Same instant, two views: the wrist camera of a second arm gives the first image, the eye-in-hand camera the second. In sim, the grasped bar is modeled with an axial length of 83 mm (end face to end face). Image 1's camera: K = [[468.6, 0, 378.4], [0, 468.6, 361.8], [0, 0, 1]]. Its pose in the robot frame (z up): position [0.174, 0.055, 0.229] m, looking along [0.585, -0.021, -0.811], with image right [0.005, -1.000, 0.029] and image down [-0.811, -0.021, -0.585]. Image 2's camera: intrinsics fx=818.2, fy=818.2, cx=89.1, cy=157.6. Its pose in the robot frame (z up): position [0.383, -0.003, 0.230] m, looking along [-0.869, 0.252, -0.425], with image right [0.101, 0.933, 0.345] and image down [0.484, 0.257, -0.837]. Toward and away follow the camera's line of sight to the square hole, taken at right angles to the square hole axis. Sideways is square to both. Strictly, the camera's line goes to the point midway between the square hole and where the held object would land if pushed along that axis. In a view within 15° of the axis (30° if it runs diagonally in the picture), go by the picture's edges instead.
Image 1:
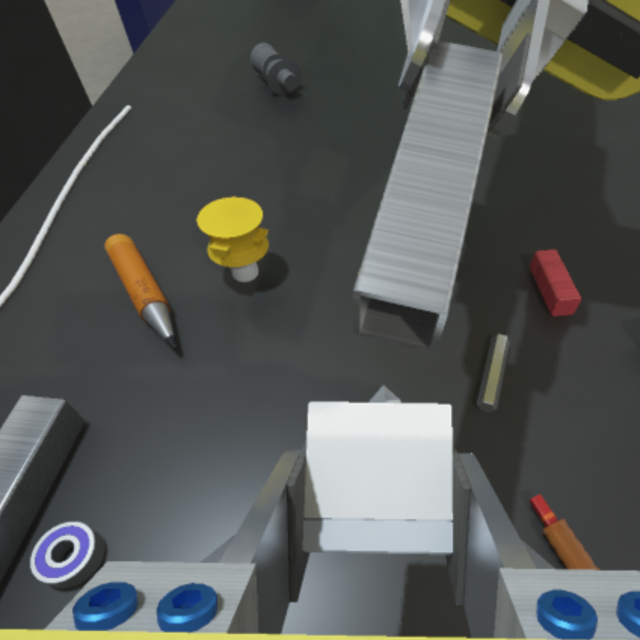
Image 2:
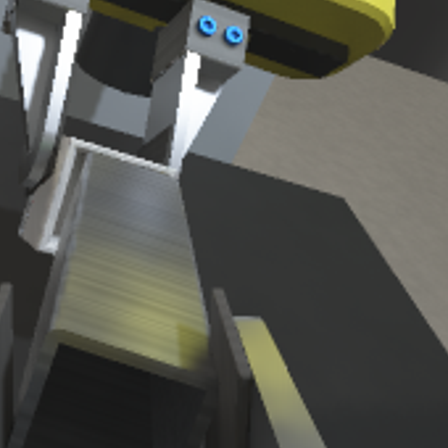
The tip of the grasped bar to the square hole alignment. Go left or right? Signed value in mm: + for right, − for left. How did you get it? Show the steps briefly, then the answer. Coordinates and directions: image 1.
Leading end at [396, 324], square hole at [380, 408]
Gap along the axis ≈ 18.3 mm
Pushed straight in, it lands at [395, 407]
Its miss has a component of 15.9 px right
Scale that way ≈ 4.65 px/mm
Offset = 15.9 / 4.65 = 3.4 mm
So: -3.4
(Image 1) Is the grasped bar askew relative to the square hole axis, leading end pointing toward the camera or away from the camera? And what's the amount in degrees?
toward, 15°
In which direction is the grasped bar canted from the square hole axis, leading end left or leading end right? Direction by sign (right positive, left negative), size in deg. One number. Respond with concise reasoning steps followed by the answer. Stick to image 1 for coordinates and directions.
Leading end at [396, 324]
50 mm back along its center line: [439, 162]
If it were straight, that would be at [399, 119]
The difference has a component of 44.0 px right
At about 4.0 px/mm, that's 44.0 / 4.0 = 11.0 mm
Its rear end leans asin(11.0 / 50) = 13° that way, so its leading end points left
So: -13
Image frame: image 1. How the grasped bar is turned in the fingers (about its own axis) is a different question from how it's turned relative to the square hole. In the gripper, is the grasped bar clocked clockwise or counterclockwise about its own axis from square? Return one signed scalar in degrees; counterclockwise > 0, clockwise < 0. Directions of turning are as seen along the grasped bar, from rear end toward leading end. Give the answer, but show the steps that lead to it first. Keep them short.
Across its leading end, its midline runs from [352, 313] to [441, 334]
Square in the fingers, that would run from [354, 307] to [437, 340]
So it's rolled about 18° clockwise
So: -18
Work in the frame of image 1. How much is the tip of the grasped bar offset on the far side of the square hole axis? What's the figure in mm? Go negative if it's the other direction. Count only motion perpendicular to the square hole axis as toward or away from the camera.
-1.7
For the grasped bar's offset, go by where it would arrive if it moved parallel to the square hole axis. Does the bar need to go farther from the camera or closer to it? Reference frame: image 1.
Farther from the camera, by 1.7 mm.
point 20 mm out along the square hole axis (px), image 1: [381, 318]
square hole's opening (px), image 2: [108, 209]
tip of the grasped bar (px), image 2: [119, 208]
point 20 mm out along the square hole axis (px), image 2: [134, 222]
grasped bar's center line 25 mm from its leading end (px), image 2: [117, 250]
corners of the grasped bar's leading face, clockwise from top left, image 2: [88, 149], [181, 180], [148, 266], [59, 236]
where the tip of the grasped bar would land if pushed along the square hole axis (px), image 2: [97, 198]
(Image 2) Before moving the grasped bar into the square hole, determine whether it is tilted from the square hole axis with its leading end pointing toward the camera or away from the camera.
away
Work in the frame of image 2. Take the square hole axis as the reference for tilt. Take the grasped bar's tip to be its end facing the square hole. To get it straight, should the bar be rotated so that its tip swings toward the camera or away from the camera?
Toward the camera
